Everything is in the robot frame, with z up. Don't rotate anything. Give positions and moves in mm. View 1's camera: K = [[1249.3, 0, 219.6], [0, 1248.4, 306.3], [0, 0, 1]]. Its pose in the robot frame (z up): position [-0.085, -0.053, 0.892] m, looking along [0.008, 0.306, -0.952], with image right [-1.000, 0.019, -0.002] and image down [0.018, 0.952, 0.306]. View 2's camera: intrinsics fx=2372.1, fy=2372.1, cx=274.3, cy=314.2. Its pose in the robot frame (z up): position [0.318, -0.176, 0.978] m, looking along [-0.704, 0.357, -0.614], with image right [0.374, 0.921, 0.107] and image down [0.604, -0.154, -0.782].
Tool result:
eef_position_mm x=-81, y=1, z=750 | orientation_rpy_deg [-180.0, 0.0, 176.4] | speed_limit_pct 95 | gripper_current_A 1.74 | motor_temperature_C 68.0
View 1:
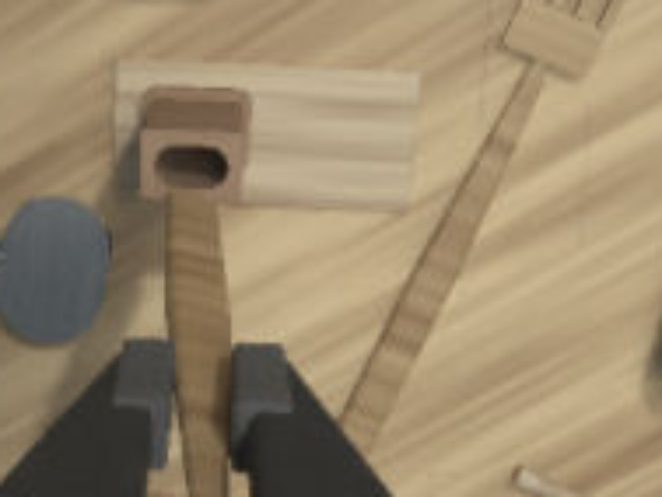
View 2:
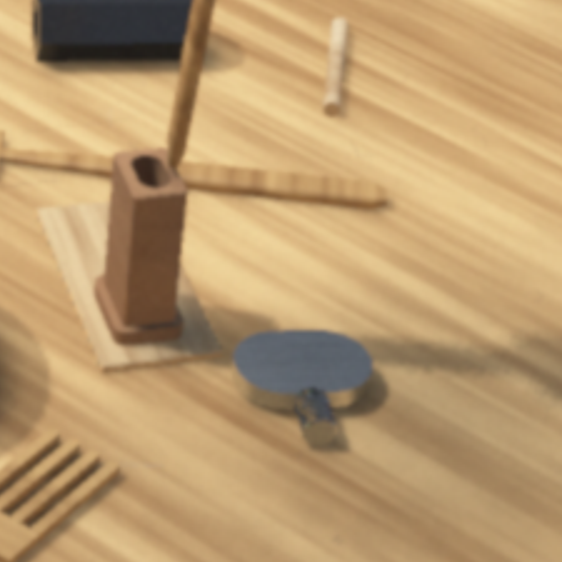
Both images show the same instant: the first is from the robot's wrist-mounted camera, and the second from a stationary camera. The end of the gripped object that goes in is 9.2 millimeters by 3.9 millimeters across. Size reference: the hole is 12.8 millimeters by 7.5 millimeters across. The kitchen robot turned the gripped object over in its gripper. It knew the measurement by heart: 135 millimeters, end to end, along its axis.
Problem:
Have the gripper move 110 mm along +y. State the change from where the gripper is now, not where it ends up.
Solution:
x=0, y=110, z=0
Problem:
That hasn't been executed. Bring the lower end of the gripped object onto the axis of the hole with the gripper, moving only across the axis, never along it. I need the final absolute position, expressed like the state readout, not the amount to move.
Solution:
x=-81, y=-4, z=750
